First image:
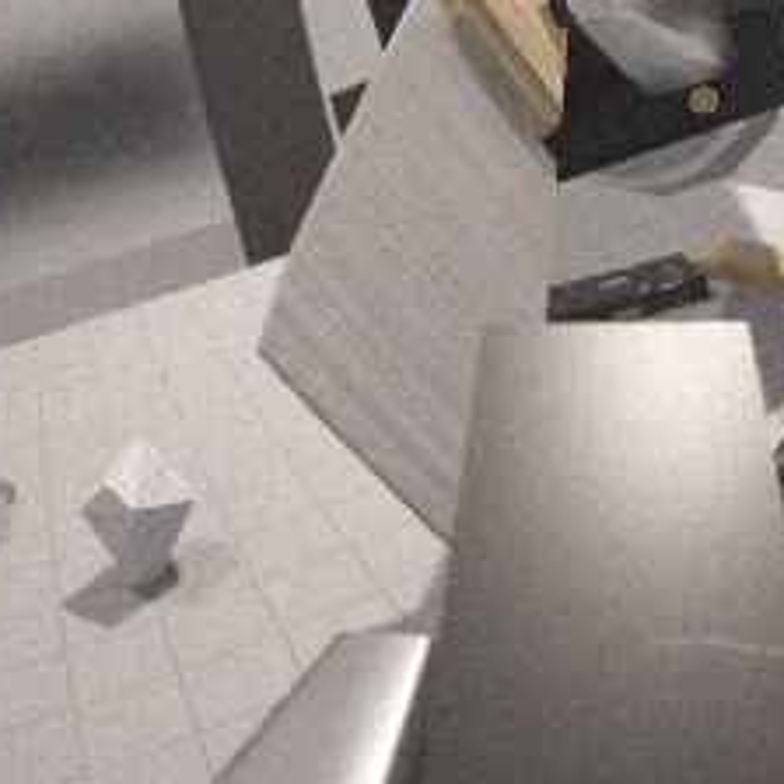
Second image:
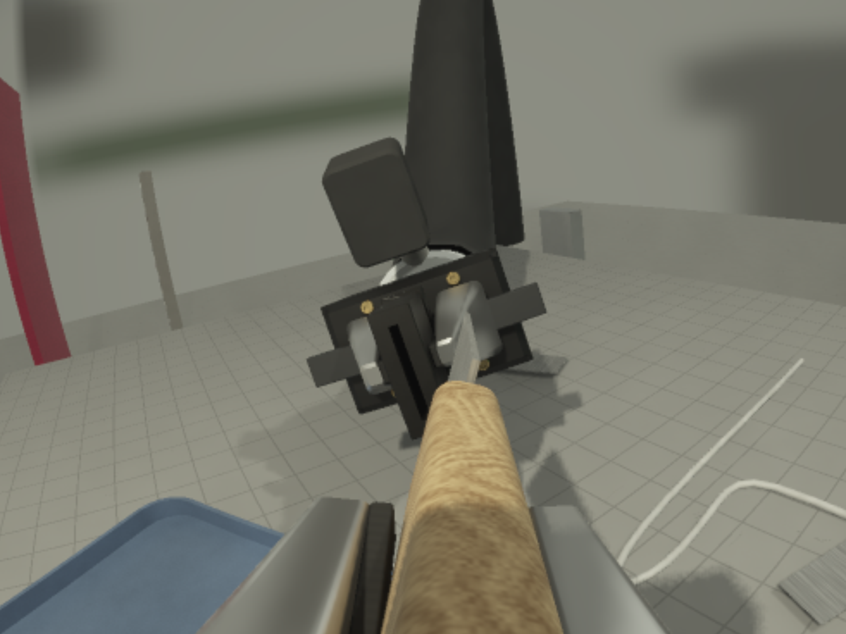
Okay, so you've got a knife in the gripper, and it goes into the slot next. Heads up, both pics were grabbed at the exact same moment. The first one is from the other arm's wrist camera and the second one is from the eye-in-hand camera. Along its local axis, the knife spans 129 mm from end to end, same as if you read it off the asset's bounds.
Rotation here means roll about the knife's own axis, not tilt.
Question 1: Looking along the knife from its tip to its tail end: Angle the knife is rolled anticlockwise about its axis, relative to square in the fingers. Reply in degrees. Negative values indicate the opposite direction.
12
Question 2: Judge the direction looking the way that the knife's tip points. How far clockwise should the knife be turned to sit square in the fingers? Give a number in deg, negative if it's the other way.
-12
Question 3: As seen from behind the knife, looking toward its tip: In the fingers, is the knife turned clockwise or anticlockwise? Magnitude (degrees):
12 degrees clockwise
